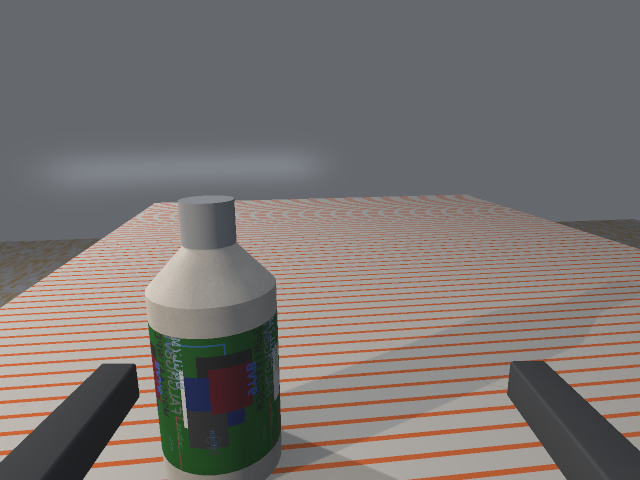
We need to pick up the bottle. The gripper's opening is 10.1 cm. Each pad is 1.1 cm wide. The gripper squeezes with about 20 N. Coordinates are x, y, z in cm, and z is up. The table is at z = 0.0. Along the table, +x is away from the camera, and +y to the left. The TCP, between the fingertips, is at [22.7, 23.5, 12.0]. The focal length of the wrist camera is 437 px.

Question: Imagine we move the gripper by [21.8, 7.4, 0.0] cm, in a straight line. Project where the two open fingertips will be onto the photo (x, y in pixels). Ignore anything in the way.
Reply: [156, 221] and [289, 220]

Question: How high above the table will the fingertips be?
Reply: 12.0 cm

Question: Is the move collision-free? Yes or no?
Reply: No
